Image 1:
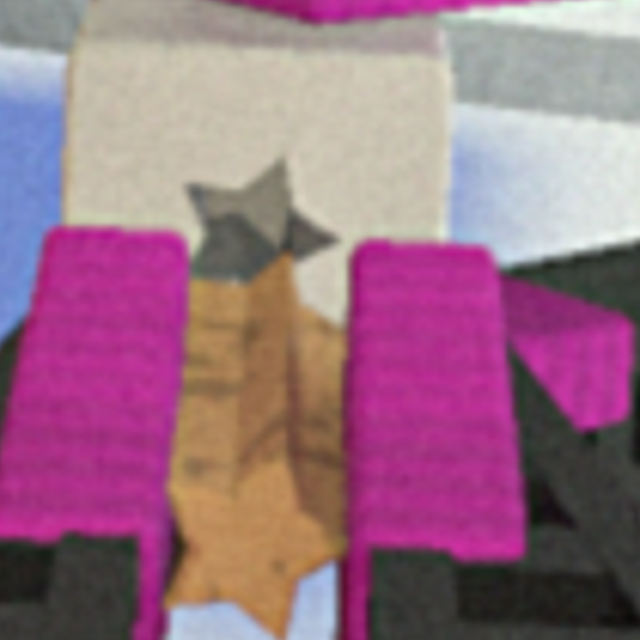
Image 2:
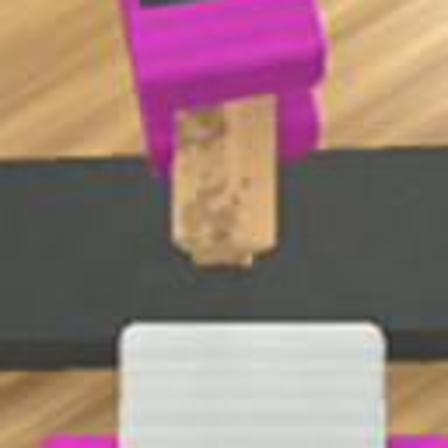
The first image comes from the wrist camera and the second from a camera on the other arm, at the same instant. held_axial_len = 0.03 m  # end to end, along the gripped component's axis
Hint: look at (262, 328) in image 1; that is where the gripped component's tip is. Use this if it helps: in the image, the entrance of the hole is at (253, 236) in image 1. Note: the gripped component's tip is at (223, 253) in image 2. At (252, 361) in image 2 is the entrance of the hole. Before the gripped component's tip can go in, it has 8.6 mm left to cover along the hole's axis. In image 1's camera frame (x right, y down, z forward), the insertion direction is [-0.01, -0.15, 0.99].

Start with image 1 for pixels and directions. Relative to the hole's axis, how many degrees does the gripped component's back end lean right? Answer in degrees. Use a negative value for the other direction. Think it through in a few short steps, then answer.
Leading end at (262, 328)
30 mm back along its center line: (250, 548)
If it were straight, that would be at (250, 548)
The difference has a component of 0.0 px right
At about 26.7 px/mm, that's 0.0 / 26.7 = 0.0 mm
Its back end leans asin(0.0 / 30) = 0° that way
Final answer: 0
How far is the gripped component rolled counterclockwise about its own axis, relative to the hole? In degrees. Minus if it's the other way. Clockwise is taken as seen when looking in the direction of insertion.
+2
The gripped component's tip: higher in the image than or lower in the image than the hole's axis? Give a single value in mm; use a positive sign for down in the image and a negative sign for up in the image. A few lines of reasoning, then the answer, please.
Leading end at (262, 328), hole at (253, 236)
Gap along the axis ≈ 8.6 mm
Pushed straight in, it lands at (264, 280)
Its miss has a component of 44.3 px down in the image
Scale that way ≈ 19.57 px/mm
Offset = 44.3 / 19.57 = 2.3 mm
Final answer: +2.3
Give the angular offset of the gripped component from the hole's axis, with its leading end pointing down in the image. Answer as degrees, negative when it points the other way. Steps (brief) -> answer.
Leading end at (262, 328)
30 mm back along its center line: (250, 548)
If it were straight, that would be at (250, 548)
The difference has a component of 0.0 px up in the image
At about 25.58 px/mm, that's 0.0 / 25.58 = 0.0 mm
Its back end leans asin(0.0 / 30) = 0° that way
Final answer: 0
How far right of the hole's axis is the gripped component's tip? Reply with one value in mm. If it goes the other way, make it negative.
+0.6
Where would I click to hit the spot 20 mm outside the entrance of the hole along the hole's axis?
(245, 349)
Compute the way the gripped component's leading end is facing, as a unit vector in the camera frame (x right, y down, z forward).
[-0.01, -0.15, 0.99]
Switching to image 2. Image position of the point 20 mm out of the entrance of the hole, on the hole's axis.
(252, 125)
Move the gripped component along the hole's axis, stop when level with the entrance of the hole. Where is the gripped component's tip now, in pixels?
(222, 359)
